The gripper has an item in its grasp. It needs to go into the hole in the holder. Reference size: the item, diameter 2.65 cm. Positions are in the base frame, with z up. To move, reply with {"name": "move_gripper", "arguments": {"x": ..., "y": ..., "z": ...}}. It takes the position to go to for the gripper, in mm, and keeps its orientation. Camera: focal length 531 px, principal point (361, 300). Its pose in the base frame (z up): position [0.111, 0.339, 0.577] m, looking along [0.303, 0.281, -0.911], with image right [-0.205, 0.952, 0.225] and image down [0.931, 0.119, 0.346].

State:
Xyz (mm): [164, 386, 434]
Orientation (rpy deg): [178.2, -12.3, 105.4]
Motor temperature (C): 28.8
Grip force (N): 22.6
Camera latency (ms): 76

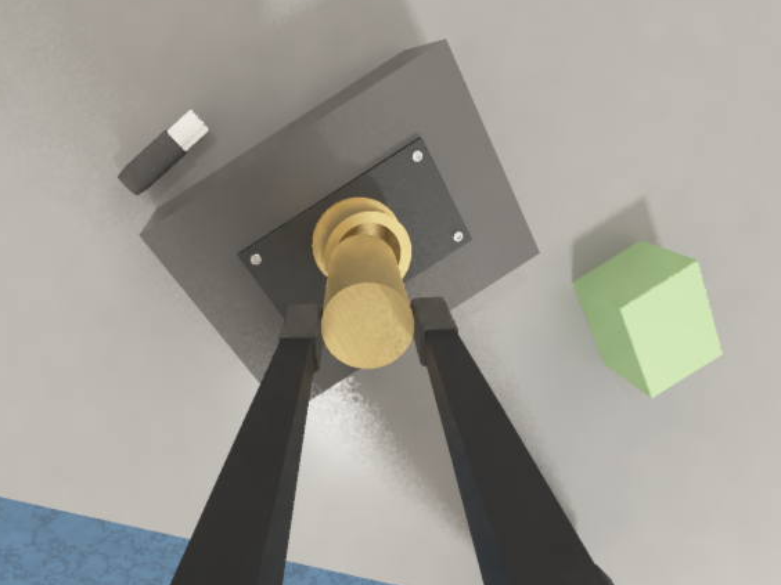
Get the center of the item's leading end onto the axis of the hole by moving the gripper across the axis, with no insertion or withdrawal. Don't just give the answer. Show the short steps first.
Now at [164, 386, 434]
Move by [-4, 3, 0]
x: 164 - 4 = 160
y: 386 + 3 = 389
z: 434 + 0 = 434
So: {"name": "move_gripper", "arguments": {"x": 160, "y": 389, "z": 434}}

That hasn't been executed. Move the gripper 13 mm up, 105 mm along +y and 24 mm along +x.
{"name": "move_gripper", "arguments": {"x": 188, "y": 491, "z": 447}}

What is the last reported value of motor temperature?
28.8 C
